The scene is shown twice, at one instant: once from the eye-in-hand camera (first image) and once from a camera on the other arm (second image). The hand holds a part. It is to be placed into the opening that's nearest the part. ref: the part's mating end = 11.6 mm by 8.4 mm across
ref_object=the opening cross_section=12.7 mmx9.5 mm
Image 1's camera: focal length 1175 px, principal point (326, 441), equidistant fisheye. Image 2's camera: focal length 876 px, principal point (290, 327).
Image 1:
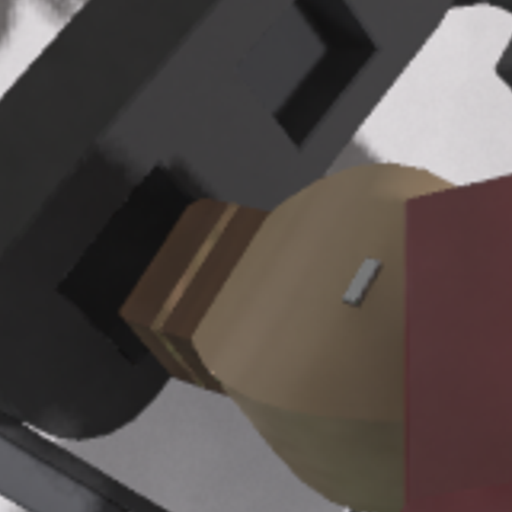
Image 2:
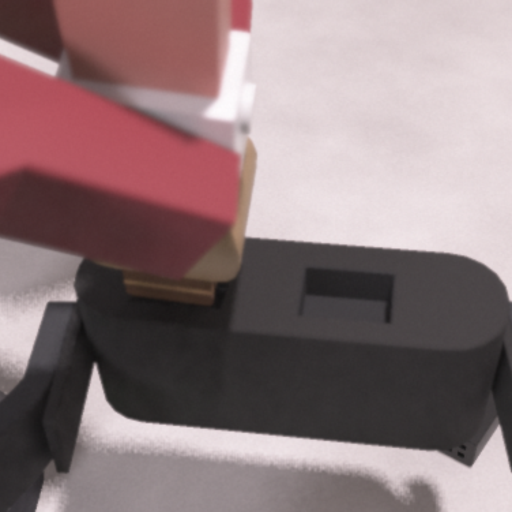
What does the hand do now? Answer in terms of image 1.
Tilt the part's rear end 16° nearer to the camera, pivoting on its tip. Move the part 1.2 mm toward the top of the picture and 1.5 mm nearer to the camera. Then guide it straight in.

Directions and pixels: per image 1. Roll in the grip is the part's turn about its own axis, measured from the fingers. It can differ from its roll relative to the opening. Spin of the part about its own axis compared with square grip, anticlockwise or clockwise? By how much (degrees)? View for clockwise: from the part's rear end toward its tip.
Clockwise, 5°

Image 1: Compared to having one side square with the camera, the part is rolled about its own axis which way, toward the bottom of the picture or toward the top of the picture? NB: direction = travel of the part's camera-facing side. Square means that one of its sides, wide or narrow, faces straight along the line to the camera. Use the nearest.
Up
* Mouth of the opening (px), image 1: (146, 263)
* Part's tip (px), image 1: (176, 285)
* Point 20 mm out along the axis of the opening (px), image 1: (310, 300)
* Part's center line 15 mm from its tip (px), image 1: (334, 329)
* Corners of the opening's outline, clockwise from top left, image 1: (158, 163), (227, 241), (135, 363), (59, 288)
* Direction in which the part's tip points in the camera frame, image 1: [-0.82, -0.28, 0.50]
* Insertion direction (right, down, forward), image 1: [-0.65, -0.24, 0.72]
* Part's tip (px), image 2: (175, 276)
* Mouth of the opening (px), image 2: (182, 279)
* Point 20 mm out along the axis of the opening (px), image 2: (165, 166)
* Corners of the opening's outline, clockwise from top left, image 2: (146, 252), (232, 259), (220, 307), (130, 300)
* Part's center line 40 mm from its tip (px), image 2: (153, 71)
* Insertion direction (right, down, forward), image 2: [0.01, 0.67, 0.75]
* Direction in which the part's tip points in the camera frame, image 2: [-0.06, 0.45, 0.89]
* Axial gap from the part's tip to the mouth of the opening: 2.4 mm
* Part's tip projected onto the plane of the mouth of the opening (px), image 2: (177, 288)
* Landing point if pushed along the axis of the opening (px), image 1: (159, 281)
